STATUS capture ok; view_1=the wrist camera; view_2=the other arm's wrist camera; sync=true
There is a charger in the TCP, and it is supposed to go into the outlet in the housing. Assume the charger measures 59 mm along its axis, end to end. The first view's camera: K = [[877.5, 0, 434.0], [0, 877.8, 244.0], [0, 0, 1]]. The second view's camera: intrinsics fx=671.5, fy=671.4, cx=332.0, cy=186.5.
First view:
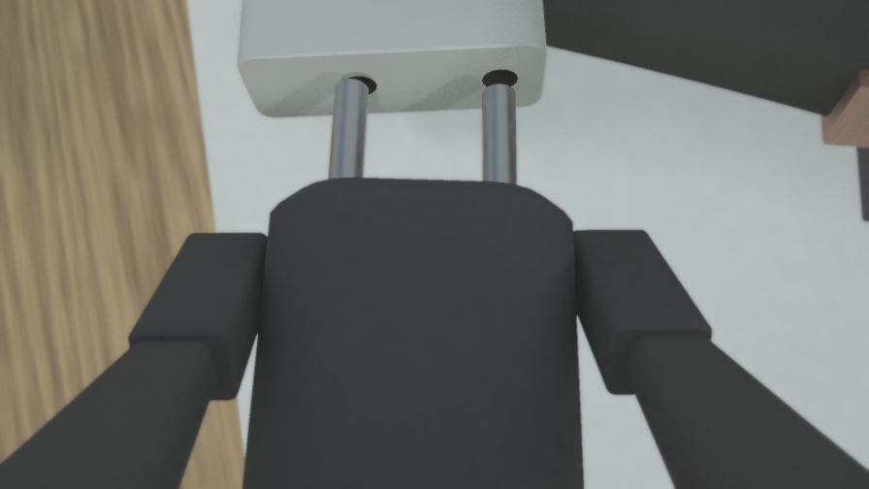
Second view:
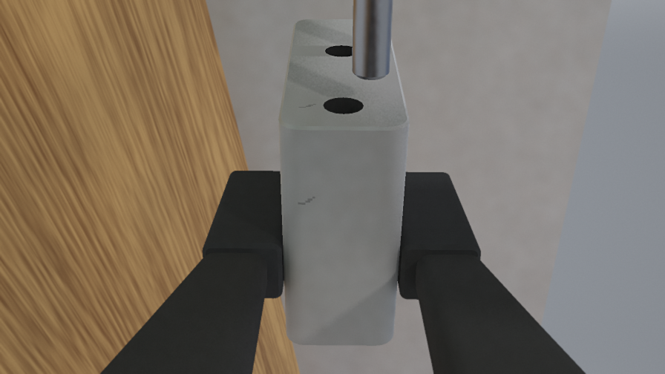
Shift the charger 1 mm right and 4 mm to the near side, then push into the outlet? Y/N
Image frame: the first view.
No. That move goes the wrong way. Swing the charger's tail end 2 degrees right, pivoting on its tip. Twist it 4 degrees counterclockwise, as seen from its tail end. Move the charger 1 mm right and 4 mm to the far side. Then slide it straight in.
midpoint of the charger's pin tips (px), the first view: [425, 88]
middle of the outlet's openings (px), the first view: [429, 82]
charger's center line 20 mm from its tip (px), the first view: [421, 230]
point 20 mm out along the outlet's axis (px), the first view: [432, 217]
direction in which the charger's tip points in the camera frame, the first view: [0.02, -0.92, 0.38]
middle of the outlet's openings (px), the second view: [342, 75]
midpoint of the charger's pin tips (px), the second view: [372, 50]
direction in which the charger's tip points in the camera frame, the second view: [0.00, 0.88, 0.48]
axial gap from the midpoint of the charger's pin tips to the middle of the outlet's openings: 3 mm
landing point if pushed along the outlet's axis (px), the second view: [371, 75]
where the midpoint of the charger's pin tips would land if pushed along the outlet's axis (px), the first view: [425, 66]
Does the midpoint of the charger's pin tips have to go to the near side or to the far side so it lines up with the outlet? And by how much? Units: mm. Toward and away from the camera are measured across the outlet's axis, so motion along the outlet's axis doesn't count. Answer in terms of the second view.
1 mm to the near side
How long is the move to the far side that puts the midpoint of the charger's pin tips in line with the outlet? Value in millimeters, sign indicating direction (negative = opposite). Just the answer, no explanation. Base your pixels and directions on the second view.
-1
